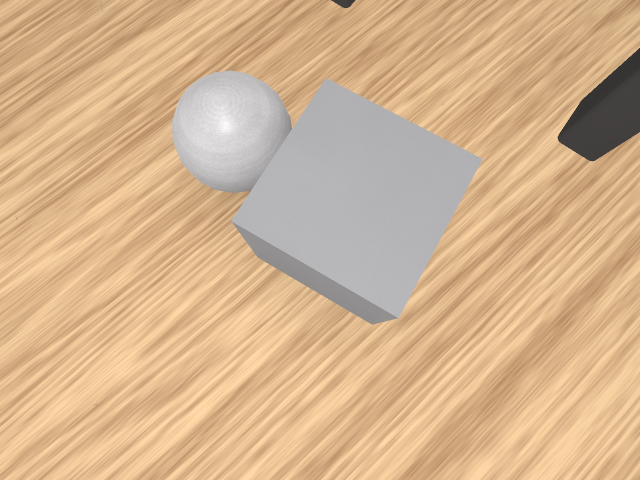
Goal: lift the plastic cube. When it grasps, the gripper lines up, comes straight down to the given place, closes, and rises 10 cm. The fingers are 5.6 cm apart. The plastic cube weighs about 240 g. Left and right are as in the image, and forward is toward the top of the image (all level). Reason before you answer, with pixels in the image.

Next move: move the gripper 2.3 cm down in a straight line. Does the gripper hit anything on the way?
Path of the gripper's tip: (460, 56) to (432, 110)
Height above the table: 11.6 cm to 9.3 cm
Nothing is in the way.
Answer: No
